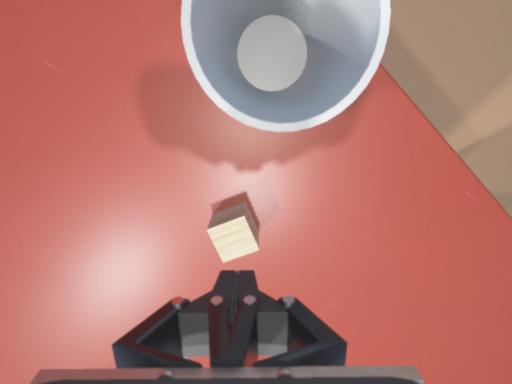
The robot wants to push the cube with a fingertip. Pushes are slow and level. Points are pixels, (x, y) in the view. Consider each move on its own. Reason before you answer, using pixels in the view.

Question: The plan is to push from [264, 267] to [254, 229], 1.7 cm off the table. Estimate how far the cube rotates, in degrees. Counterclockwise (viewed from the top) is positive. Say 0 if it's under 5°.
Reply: Center of mass: [234, 231]
Looking along the push, its line passes 1.6 cm right of the center of mass.
Pushing on the right turns it counterclockwise.
Answer: 24

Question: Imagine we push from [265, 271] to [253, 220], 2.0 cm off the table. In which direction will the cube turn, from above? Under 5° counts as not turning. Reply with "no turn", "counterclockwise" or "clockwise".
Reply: Center of mass: [234, 231]
Looking along the push, its line passes 1.7 cm right of the center of mass.
Pushing on the right turns it counterclockwise.
Answer: counterclockwise
